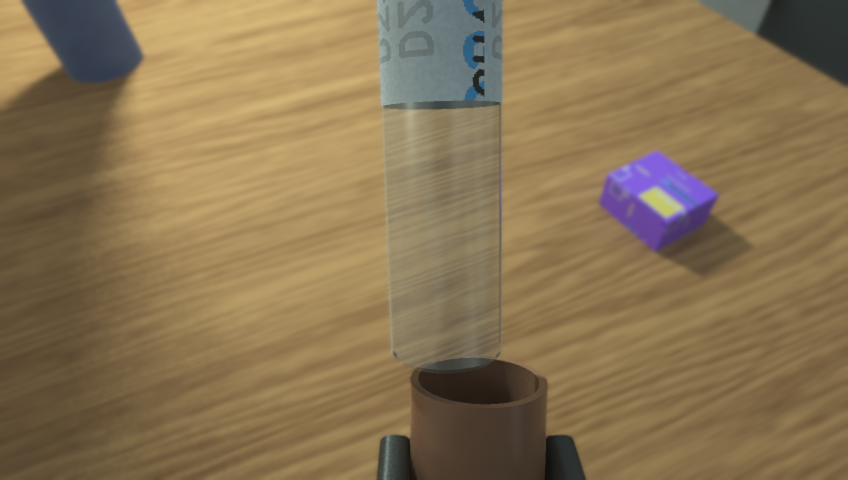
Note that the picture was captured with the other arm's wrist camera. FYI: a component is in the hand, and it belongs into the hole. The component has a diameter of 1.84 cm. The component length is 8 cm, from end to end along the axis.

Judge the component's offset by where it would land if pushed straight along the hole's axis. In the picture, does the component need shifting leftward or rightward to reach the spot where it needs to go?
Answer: It needs shifting rightward.
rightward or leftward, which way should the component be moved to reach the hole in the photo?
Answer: rightward
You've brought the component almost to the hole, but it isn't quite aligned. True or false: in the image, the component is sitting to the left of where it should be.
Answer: True
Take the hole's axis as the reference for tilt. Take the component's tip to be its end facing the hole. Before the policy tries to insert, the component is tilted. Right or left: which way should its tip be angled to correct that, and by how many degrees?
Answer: Left, 2 degrees
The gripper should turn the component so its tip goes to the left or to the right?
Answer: So the tip goes to the left.
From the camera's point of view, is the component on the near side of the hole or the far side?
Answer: The far side.
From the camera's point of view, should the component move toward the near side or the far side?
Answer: Toward the near side.
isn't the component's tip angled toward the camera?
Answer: no
